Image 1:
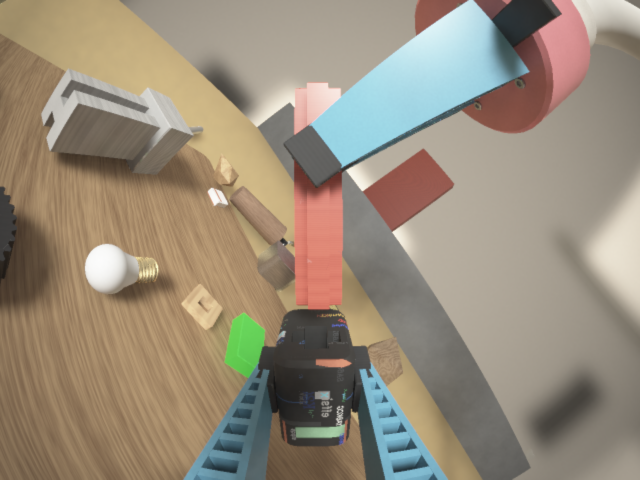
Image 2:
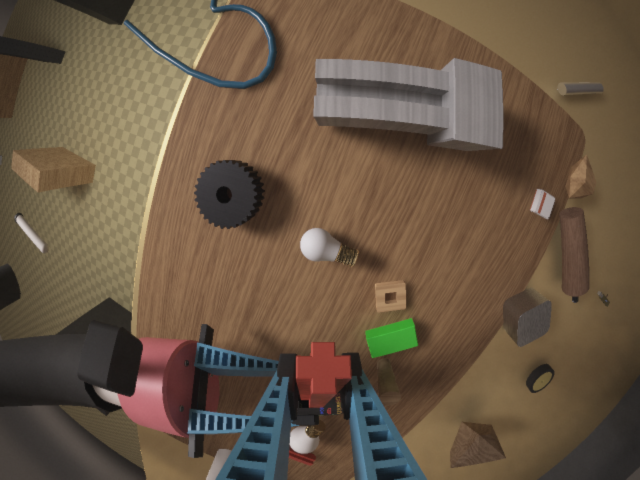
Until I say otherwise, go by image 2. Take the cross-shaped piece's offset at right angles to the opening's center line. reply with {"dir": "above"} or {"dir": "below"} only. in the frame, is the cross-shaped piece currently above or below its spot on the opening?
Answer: {"dir": "below"}

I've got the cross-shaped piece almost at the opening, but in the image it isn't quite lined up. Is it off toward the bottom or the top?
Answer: bottom

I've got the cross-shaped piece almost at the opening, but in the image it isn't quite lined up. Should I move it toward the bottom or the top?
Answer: top

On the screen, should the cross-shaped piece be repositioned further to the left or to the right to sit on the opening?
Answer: It should be repositioned further to the left.

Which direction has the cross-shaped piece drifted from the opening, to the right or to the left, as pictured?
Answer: It has drifted to the right.

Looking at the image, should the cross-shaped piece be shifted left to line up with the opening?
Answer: Yes

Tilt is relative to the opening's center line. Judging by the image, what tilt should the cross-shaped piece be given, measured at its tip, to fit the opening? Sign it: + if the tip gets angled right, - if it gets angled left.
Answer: 2°

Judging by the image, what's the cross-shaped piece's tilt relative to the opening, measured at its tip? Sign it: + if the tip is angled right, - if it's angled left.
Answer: -2°

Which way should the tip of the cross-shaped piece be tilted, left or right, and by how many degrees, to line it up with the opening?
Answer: Right, 2 degrees
